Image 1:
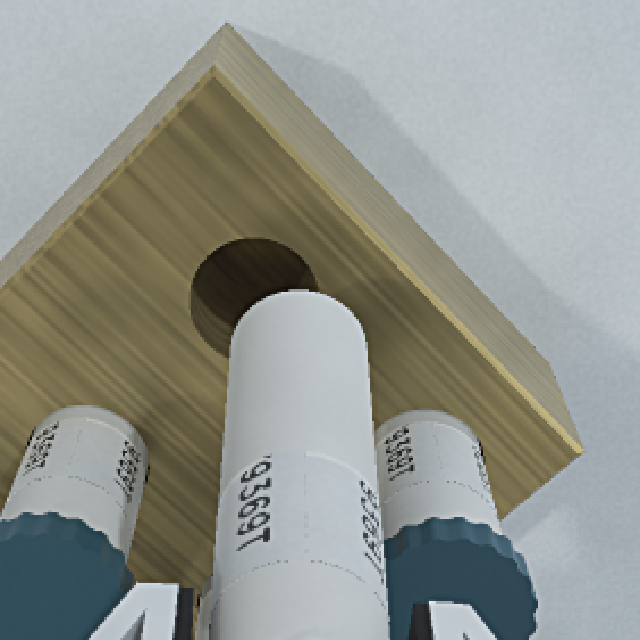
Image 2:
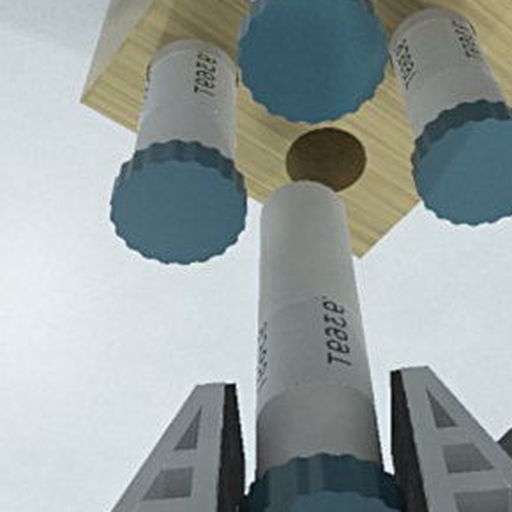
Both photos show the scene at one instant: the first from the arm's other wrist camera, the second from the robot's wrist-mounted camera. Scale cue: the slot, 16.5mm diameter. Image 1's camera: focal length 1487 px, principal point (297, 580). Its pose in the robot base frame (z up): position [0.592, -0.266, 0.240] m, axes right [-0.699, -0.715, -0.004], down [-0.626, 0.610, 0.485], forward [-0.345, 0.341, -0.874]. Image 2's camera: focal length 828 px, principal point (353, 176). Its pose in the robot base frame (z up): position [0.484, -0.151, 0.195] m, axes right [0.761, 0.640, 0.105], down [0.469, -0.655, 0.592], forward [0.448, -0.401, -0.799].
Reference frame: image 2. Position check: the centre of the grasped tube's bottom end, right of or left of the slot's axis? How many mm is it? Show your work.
Tip at (302, 215), slot at (326, 161)
Gap along the axis ≈ 16.2 mm
Pushed straight in, it lands at (298, 164)
Its miss has a component of 28.0 px left
Scale that way ≈ 4.99 px/mm
Offset = 28.0 / 4.99 = 5.6 mm
Answer: left, 5.6 mm
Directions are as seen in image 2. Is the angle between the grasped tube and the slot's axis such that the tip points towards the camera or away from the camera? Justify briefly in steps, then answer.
If it were straight, the grasped tube would be seen about 39° from end-on
It's seen about 31° from end-on
Its tail end leans 39 - 31 = 8° towards the camera, so its tip points away from the camera
Answer: away
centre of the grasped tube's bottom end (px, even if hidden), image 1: (298, 348)
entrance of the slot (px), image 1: (254, 302)
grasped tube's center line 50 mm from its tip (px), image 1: (299, 614)
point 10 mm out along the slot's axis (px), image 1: (252, 329)
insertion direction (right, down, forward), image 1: [0.00, -0.49, 0.87]
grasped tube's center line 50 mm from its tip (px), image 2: (316, 412)
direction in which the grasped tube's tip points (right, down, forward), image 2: [-0.09, -0.48, 0.87]
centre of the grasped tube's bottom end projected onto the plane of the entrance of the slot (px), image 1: (299, 303)
